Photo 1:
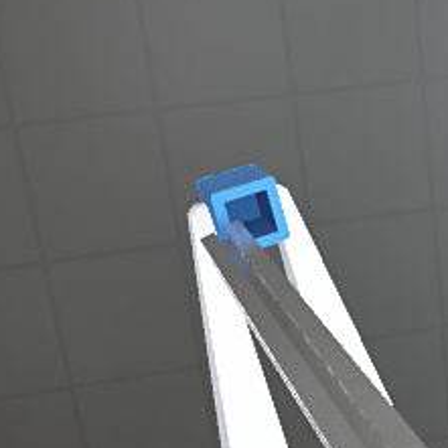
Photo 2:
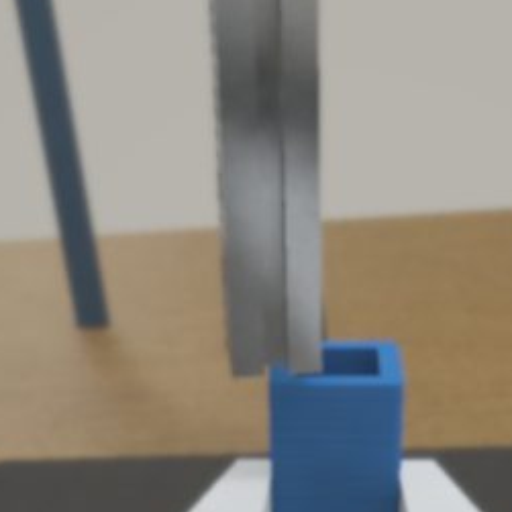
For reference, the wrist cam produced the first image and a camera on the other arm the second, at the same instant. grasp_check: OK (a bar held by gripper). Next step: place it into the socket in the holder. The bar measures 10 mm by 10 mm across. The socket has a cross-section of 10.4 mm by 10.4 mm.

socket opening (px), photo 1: (251, 217)
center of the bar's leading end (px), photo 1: (228, 247)
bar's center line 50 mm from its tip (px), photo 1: (277, 316)
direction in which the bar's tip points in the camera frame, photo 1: [-0.34, -0.35, 0.87]
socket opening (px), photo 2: (336, 361)
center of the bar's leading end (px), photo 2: (271, 358)
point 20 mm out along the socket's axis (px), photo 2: (337, 194)
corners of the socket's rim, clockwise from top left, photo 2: (294, 347), (377, 348), (381, 376), (291, 376)
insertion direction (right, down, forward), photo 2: [-0.01, 0.93, 0.37]
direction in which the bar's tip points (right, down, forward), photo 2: [0.00, 0.91, 0.41]
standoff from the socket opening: 2.0 mm
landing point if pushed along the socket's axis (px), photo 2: (272, 374)
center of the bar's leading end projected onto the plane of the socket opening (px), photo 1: (227, 246)
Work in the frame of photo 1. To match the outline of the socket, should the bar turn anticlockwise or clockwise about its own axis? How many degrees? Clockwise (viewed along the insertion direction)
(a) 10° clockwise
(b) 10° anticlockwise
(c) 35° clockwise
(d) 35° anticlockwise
a
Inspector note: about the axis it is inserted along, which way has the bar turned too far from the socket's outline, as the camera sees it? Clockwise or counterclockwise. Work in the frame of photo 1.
counterclockwise
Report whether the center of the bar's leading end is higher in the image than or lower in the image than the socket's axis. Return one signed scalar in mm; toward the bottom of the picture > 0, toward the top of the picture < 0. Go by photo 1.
6.4
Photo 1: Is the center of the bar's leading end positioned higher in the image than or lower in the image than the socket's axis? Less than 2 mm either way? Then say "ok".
lower
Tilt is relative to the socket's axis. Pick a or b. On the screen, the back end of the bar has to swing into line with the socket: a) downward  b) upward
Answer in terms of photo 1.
b
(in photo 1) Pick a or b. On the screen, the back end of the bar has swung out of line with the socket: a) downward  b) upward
a
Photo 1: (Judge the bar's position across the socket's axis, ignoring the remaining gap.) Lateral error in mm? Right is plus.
-6.1 mm
